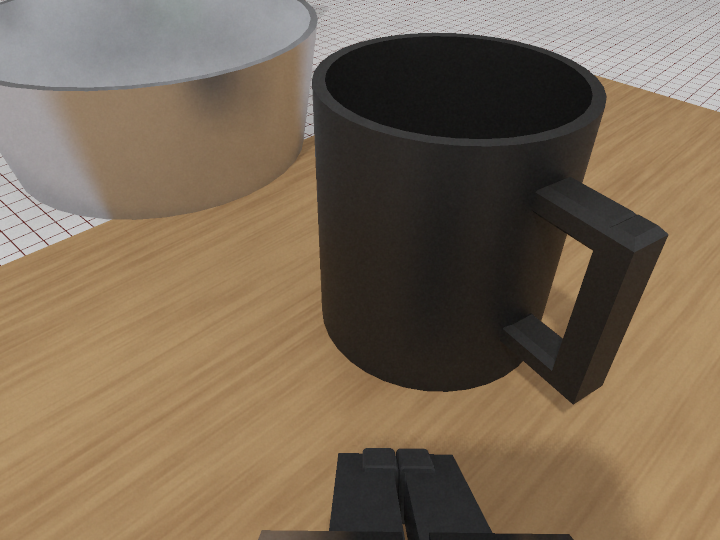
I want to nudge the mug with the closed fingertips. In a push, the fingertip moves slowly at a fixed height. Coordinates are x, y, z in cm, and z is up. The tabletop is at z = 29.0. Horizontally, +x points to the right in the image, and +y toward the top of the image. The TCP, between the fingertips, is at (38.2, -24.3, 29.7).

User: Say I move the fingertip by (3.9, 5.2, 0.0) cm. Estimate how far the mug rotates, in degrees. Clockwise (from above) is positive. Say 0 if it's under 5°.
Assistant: -19
